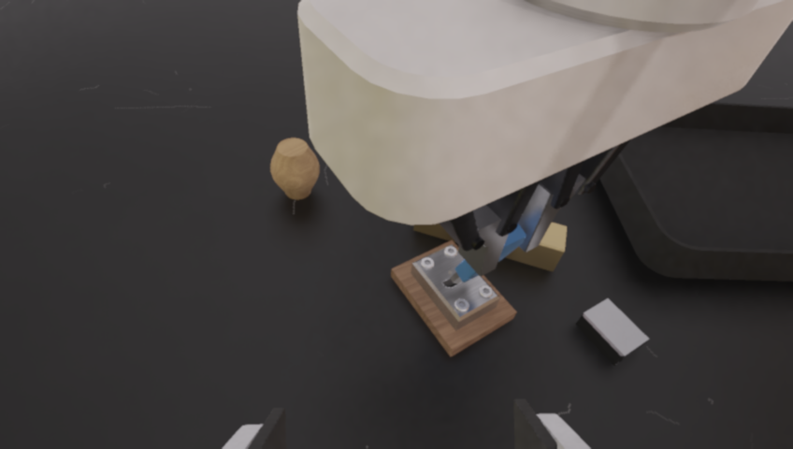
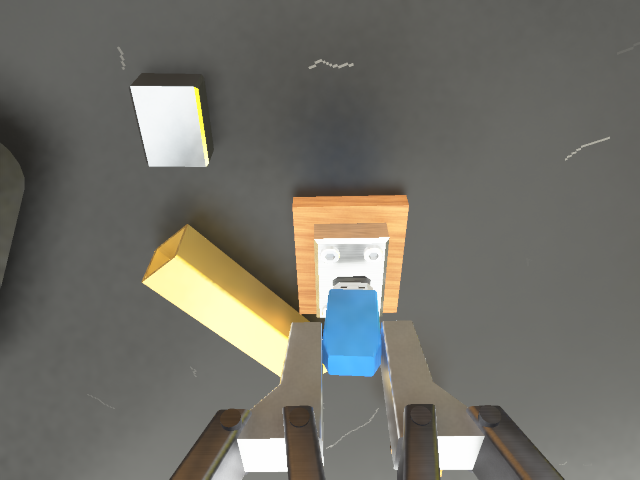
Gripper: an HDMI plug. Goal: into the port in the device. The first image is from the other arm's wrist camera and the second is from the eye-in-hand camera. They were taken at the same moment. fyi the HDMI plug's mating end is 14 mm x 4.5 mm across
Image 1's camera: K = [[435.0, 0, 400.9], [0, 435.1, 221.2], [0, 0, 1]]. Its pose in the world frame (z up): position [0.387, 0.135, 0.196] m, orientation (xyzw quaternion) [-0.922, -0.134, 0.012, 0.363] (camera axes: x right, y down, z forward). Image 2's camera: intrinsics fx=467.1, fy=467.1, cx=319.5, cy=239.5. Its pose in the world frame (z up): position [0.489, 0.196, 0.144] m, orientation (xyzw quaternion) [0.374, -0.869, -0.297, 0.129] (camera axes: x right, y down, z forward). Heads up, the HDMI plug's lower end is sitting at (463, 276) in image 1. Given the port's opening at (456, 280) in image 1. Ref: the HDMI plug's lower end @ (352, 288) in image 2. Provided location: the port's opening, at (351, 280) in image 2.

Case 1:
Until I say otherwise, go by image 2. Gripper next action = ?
Swing the HDMI plug's tail end 3° right and 18° farther from the camera, pivoting on its tip. Move the HDMI plug 3.4 mm farther from the camera. Then guide it straight in.
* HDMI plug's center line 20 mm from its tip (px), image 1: (481, 260)
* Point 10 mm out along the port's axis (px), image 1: (459, 268)
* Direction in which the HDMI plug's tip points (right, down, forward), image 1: [-0.30, 0.46, 0.83]
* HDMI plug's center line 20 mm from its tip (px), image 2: (352, 315)
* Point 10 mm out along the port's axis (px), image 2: (353, 300)
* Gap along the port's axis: 7.4 mm
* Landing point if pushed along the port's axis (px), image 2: (351, 274)
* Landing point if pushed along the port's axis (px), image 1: (460, 285)
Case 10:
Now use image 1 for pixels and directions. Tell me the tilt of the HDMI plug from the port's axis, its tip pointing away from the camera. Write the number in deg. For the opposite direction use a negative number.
8
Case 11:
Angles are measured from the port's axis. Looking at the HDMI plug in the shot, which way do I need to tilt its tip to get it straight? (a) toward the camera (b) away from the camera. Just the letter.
a
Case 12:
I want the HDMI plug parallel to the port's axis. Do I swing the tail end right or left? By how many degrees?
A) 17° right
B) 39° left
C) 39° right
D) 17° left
D
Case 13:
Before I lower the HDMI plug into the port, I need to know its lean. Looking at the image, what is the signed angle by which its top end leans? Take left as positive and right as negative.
-17°
